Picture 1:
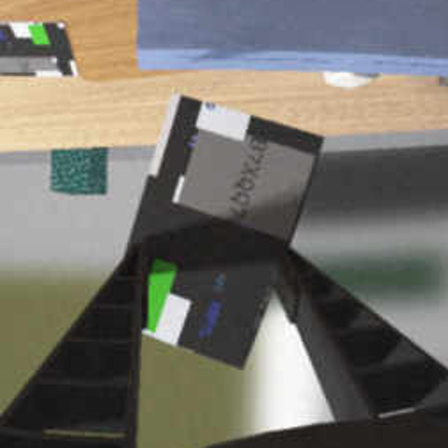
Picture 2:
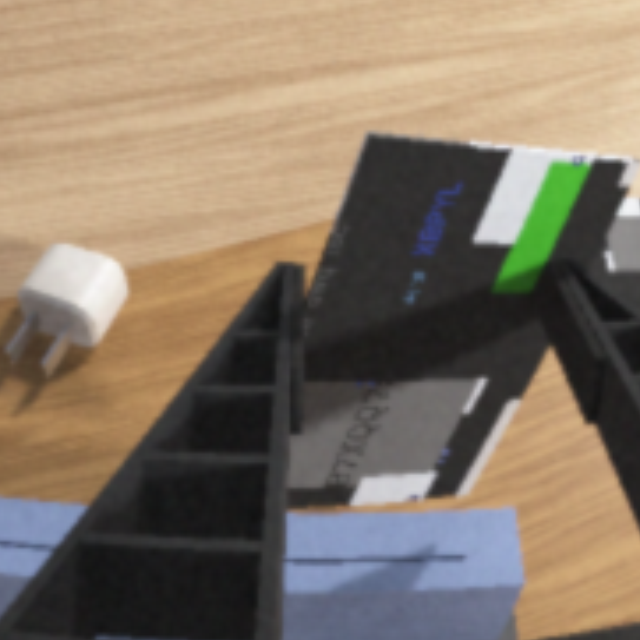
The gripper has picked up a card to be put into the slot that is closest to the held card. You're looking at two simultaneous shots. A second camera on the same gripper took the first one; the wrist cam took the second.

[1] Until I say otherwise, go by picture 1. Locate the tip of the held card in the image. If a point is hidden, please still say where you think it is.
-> [247, 113]

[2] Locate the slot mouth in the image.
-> [255, 58]

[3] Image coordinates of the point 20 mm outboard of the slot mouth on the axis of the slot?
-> [258, 116]

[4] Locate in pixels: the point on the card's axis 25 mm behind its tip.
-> [225, 185]

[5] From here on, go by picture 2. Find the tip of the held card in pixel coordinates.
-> [353, 504]

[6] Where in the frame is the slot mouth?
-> [339, 560]

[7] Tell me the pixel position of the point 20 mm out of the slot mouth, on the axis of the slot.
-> [341, 520]

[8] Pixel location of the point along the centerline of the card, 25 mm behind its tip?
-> [394, 421]

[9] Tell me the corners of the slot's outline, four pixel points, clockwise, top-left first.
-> [217, 556], [460, 554], [461, 559], [217, 561]

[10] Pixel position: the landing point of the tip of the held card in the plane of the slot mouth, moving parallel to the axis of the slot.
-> [351, 540]

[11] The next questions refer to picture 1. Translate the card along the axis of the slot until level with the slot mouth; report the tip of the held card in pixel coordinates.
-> [244, 63]

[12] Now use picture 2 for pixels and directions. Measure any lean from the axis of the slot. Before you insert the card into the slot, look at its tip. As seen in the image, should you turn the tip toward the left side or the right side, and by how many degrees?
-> The right side, 16 degrees

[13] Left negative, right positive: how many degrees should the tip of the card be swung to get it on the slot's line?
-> 16°

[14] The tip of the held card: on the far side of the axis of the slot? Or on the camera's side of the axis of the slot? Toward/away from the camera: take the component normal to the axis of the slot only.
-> far side

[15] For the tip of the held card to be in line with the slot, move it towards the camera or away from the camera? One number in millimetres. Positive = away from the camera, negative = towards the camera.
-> -5

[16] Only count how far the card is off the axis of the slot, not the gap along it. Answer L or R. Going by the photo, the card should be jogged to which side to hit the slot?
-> L

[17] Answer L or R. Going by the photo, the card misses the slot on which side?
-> R

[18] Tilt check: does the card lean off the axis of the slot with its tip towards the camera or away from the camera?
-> towards

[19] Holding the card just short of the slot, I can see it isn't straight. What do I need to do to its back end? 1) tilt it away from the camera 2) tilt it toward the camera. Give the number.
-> 2

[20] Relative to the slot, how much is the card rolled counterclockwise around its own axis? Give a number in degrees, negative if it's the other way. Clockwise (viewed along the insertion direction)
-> 16

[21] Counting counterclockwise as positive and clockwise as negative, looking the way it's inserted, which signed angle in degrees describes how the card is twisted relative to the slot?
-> 16°

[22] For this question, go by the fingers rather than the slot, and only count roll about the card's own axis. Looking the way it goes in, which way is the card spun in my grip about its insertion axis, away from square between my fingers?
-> Counterclockwise
